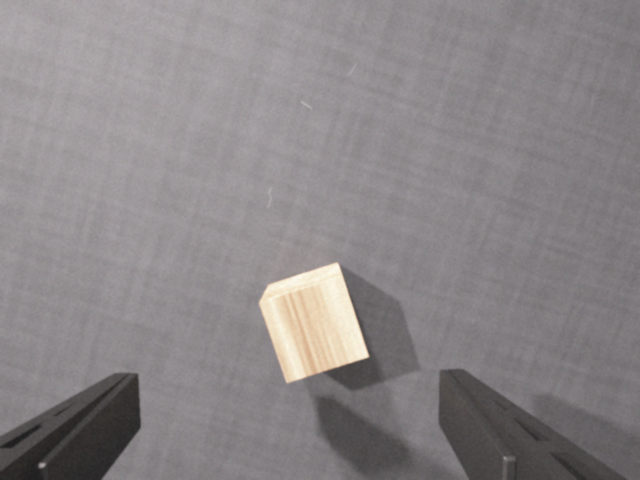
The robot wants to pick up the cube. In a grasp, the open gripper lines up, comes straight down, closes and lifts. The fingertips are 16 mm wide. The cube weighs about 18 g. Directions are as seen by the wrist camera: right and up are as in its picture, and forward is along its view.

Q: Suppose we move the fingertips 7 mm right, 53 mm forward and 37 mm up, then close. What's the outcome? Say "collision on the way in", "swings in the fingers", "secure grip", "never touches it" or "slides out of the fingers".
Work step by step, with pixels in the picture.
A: Open fingertips: (214, 256) and (418, 255)
Their height above the table: 10 mm
Way in: clear.
The fingers overlap it by 21 mm from their tips.
They meet a corner or a slope.
That's too steep for friction to hold.
Answer: slides out of the fingers
